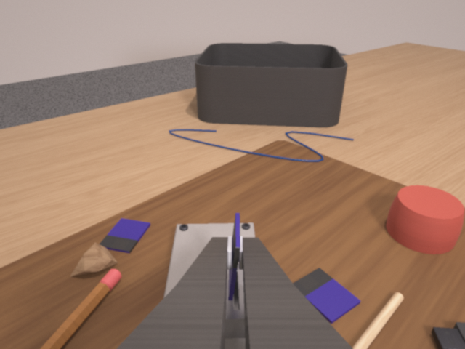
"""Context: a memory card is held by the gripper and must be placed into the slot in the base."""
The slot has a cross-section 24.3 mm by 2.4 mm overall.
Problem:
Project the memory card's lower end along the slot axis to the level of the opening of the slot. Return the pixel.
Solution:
(230, 291)
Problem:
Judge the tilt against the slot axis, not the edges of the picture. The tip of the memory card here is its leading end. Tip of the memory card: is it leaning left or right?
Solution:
Left.
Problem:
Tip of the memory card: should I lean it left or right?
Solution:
Right.
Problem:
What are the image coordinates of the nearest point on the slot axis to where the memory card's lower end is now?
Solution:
(236, 278)
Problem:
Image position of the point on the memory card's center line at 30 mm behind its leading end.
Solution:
(237, 232)
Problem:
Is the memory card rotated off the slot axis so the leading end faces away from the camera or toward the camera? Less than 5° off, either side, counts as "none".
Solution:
none
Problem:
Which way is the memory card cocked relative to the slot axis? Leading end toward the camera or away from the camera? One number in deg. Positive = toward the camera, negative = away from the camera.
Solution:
0
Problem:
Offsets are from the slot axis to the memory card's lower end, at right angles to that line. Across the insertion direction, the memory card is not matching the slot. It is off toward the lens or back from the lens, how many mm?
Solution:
Toward the lens, 1.5 mm.
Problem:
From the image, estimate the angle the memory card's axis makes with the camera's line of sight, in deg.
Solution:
43°
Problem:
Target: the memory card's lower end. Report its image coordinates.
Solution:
(230, 280)
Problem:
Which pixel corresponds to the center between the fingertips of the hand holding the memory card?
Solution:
(235, 244)
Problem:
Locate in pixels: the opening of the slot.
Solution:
(236, 289)
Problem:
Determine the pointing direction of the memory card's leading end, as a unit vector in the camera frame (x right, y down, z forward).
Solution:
[-0.10, 0.86, 0.50]
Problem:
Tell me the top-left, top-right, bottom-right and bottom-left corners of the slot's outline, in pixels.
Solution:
(232, 271), (237, 271), (239, 309), (234, 309)
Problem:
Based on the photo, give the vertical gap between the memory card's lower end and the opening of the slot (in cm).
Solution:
0.74 cm
